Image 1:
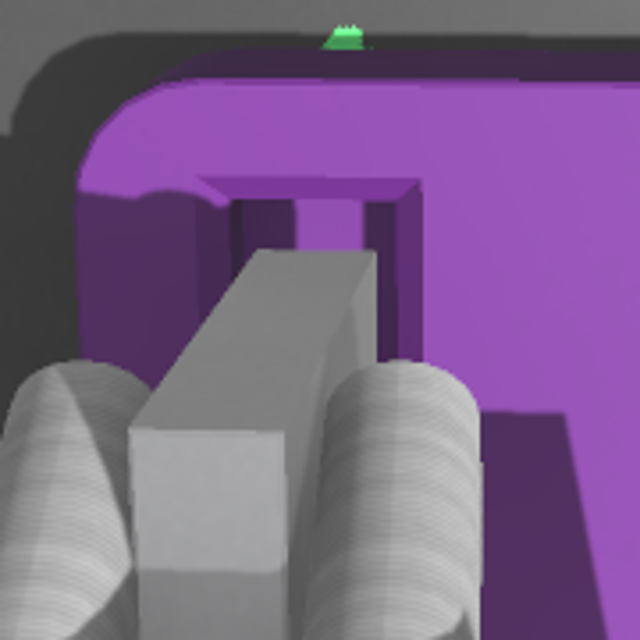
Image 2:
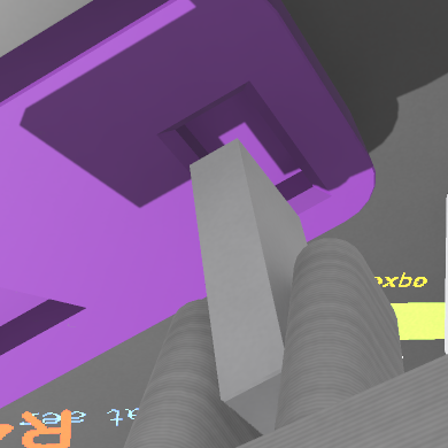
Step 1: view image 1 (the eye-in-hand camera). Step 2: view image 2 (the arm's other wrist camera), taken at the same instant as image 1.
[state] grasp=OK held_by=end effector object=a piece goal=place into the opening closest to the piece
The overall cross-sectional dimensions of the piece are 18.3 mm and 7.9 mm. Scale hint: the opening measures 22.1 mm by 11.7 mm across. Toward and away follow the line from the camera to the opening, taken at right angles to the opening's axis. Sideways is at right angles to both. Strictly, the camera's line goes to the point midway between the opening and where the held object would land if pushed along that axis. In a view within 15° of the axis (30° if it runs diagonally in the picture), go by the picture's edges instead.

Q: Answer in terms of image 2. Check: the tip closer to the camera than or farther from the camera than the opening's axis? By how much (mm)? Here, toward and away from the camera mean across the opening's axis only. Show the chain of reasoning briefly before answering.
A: Image 2: tip at [246, 191], opening at [249, 167]
Image 1: tip at [319, 382], opening at [311, 361]
Let g be the gap along the axis, d the offset away from image 2's camera, and s the offset to the right in image 2
s ≈ -1.2 mm
In image 2 it looks 3.4 mm out along the axis: 0.61 g + 0.8 d + 0.01 s = 3.4
In image 1 it looks 1.0 mm out along the axis: 0.3 g - 0.95 d + 0.11 s = 1.0
Solving: g = 5.1 mm, d = 0.4 mm
Final answer: 0.4 mm farther
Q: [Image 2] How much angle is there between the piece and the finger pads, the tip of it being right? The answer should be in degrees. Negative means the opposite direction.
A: -4
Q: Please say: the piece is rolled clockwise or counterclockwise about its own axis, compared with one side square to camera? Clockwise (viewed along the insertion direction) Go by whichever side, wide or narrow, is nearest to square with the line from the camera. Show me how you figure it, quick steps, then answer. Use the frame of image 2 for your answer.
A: Across its tip, its midline runs from [224, 204] to [269, 178]
Square to the camera, that would run from [220, 197] to [273, 185]
So it's rolled about 22° counterclockwise
Final answer: Counterclockwise
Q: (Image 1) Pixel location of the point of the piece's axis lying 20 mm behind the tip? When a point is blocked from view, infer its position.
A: [274, 474]
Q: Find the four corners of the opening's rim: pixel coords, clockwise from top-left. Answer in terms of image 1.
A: [223, 204], [393, 206], [397, 513], [233, 509]
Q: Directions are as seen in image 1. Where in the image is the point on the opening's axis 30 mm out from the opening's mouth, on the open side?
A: [238, 499]
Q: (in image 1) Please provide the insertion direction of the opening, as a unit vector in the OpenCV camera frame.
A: [0.06, -0.26, 0.96]
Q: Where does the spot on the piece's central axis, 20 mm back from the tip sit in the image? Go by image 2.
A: [267, 286]
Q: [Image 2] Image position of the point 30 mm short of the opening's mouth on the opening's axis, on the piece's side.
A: [282, 310]
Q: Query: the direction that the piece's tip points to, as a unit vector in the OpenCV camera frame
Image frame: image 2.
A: [-0.22, -0.62, 0.76]
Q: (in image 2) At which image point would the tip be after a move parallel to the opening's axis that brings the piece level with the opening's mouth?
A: [242, 171]
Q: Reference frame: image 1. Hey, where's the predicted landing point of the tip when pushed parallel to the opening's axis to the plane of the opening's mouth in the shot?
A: [329, 361]
